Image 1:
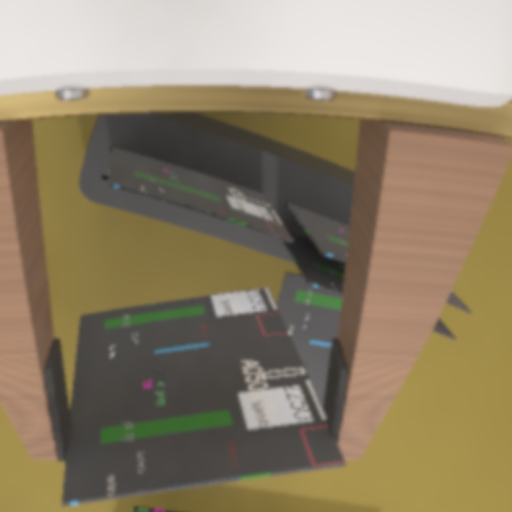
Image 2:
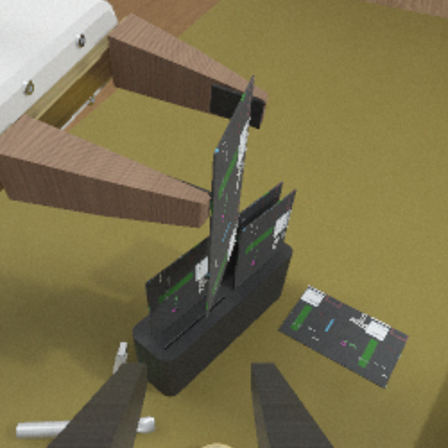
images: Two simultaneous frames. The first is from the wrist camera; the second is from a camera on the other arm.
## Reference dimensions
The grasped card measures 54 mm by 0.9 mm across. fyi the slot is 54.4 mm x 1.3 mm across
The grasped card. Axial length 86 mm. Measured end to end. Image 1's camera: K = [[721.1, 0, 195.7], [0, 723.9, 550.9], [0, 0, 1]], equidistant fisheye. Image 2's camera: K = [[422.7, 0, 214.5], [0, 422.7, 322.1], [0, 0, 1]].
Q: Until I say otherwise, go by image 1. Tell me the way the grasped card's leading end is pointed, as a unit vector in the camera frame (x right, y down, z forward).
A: [-0.09, -0.68, 0.73]
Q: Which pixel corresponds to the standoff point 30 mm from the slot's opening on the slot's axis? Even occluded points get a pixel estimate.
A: (184, 223)
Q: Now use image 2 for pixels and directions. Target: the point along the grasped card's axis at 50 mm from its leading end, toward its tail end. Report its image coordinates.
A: (228, 196)
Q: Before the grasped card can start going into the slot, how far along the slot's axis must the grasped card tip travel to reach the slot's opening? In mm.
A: 55.1 mm
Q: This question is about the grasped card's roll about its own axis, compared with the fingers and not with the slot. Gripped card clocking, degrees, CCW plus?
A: +6°
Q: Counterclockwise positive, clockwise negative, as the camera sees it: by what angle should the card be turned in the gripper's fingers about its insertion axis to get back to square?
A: -6°
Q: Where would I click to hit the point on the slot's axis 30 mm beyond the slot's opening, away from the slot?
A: (196, 291)
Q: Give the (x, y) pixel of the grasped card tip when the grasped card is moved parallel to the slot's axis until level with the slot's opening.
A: (216, 336)
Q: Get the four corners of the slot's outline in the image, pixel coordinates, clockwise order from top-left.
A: (165, 347), (222, 297), (224, 298), (166, 348)
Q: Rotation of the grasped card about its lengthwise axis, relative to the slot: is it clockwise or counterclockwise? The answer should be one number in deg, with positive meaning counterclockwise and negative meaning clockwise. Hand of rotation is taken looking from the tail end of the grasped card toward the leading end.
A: 26
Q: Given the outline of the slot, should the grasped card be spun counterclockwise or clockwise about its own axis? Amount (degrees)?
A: Clockwise, 26 degrees
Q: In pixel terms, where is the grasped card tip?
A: (221, 277)
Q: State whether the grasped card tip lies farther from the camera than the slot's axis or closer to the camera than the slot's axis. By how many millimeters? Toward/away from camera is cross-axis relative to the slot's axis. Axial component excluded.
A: Closer, 10.2 mm
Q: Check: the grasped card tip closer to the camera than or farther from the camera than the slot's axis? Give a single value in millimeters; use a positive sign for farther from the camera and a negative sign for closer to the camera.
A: -10.2
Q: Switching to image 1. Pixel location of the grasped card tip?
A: (174, 301)
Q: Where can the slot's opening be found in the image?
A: (178, 198)
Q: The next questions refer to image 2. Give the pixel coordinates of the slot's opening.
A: (195, 321)
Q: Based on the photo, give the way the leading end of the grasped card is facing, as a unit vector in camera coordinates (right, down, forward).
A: [-0.05, 0.58, 0.82]
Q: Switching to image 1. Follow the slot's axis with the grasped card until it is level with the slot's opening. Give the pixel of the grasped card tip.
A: (164, 241)
